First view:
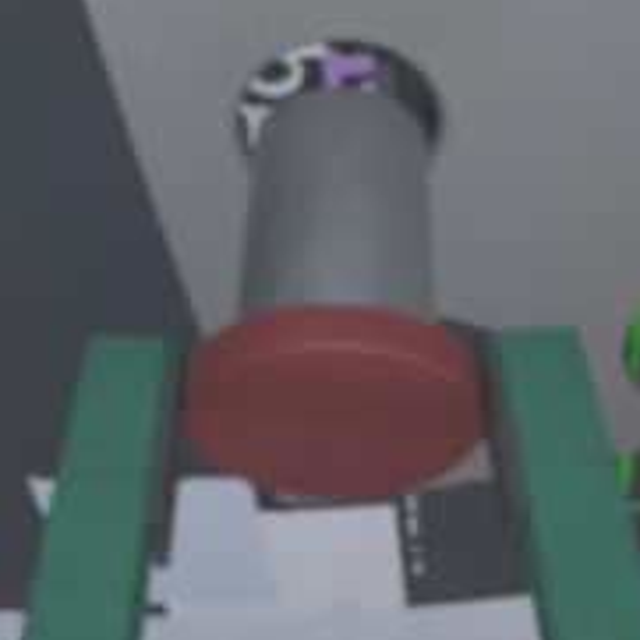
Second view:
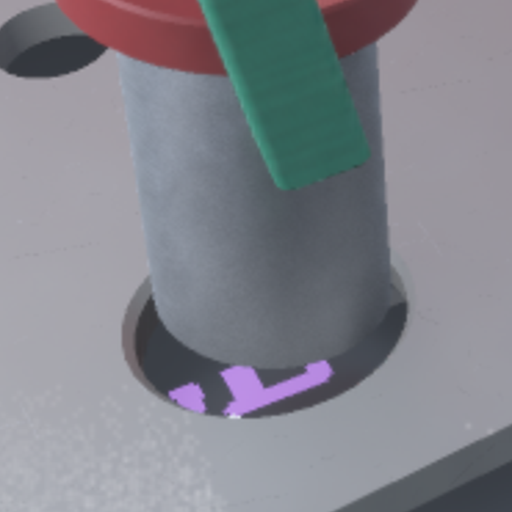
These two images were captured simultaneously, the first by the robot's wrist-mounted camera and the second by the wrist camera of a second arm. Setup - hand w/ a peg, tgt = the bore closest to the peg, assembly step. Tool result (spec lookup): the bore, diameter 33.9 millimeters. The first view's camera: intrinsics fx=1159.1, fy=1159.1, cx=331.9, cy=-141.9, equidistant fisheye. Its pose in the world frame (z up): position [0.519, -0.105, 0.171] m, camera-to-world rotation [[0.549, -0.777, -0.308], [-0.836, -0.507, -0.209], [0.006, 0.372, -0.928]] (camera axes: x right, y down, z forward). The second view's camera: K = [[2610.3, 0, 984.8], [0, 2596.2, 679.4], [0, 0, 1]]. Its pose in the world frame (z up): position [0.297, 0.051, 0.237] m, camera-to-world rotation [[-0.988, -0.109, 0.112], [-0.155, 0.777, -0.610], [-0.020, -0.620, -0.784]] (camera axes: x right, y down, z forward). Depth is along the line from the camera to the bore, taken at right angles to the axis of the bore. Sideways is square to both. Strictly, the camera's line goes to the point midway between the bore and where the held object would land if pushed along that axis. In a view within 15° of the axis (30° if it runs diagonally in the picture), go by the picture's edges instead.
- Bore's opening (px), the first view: (339, 131)
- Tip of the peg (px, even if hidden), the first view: (340, 144)
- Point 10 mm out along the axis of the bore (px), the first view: (340, 167)
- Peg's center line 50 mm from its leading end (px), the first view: (334, 396)
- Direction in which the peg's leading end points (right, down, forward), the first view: [0.02, -0.50, 0.86]
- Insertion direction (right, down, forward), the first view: [-0.01, -0.37, 0.93]
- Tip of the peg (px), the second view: (275, 298)
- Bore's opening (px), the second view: (269, 313)
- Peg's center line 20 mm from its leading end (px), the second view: (261, 171)
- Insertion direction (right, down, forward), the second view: [0.02, 0.62, 0.78]
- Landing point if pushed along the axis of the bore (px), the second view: (278, 310)
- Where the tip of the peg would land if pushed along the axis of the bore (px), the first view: (339, 137)
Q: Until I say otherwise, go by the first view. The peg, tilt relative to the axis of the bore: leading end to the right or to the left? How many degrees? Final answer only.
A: Right, 2°
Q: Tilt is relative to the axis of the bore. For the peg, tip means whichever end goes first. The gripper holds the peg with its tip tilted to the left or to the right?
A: The tip is tilted to the right.
